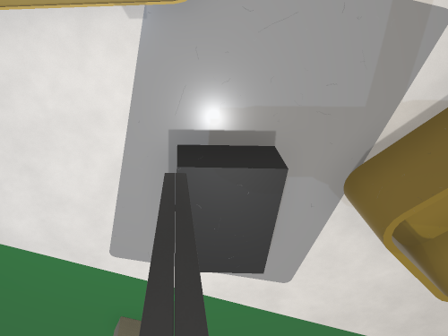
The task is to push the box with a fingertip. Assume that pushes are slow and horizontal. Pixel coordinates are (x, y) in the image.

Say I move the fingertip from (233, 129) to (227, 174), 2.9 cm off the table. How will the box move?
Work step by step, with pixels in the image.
In the image, it goes mostly down.
The center of mass is at (222, 212). Projected to the push's height, it's at (223, 217).
The push's line passes through the center of mass.
Pushing down, through the center of mass, slides it with almost no turn.
Answer: It slides along with almost no turn.
